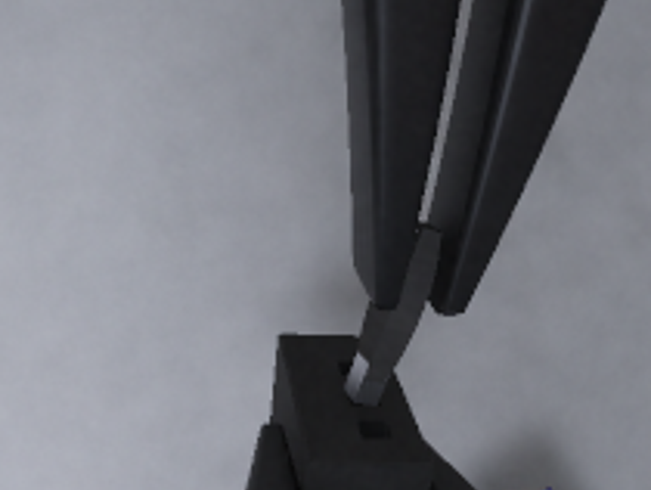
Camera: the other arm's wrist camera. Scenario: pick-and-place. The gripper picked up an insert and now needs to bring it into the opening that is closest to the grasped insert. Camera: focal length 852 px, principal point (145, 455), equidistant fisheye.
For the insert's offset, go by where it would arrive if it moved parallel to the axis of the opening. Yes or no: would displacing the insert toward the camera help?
No
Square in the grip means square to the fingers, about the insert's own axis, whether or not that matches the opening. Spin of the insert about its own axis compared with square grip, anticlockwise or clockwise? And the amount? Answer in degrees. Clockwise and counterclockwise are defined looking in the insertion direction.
Can't tell exactly from this view: somewhere between 20 degrees clockwise and 32 degrees anticlockwise. A closer look or another angle would help.
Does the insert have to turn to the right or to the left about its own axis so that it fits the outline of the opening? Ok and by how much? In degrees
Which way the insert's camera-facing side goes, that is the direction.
Can't tell exactly from this view: probably between 27 degrees left and 25 degrees right. I'd look again from closer, or from another side.
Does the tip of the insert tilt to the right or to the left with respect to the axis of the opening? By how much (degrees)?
12 degrees left
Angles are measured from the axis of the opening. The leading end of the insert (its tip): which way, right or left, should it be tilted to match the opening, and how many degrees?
Right, 12°
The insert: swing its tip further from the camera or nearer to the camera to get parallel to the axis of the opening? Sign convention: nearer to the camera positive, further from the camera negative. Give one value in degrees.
-9
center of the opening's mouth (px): (363, 396)
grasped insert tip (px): (359, 397)
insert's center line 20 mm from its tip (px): (399, 298)
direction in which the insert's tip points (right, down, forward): [-0.24, 0.83, 0.51]
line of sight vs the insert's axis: 68 degrees
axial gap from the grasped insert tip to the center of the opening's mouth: 1 mm
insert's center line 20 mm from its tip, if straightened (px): (374, 298)
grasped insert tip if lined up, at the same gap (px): (364, 391)
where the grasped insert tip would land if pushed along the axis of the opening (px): (359, 403)
